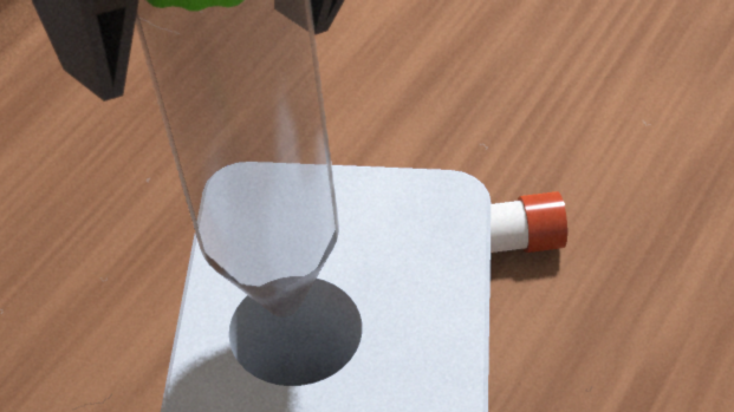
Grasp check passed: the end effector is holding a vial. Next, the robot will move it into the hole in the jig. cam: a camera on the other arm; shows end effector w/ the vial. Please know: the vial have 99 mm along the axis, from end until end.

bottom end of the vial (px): (284, 304)
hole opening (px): (295, 329)
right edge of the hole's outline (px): (361, 319)
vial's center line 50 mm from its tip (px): (247, 128)
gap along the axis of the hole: 7 mm
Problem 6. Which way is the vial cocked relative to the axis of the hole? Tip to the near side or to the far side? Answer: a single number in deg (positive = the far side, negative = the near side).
-1.1
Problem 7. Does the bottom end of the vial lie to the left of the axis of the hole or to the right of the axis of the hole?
left
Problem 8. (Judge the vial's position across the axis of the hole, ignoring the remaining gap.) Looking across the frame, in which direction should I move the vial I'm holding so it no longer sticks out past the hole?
To the right.
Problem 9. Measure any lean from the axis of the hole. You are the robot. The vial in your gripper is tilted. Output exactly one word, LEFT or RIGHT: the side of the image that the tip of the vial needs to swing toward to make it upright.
LEFT
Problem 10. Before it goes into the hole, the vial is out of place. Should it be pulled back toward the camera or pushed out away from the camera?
Pulled back
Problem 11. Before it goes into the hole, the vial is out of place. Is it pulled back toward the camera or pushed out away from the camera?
Pushed out
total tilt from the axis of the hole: 2.0°
